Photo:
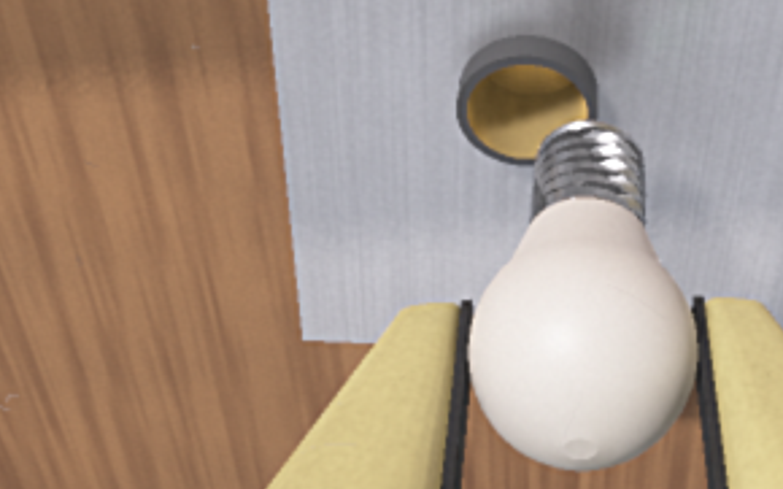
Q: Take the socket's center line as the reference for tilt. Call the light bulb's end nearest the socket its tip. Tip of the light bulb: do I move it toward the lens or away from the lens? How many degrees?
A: Away from the lens, 2°
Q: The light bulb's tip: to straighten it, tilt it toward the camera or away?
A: Away, by 2°.
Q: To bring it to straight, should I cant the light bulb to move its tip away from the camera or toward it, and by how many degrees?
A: Tip away from the camera, 2°
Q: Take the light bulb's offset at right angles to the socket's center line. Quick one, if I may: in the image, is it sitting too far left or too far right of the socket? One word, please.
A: right
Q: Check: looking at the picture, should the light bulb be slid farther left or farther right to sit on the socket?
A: Farther left
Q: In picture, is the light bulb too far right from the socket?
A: Yes
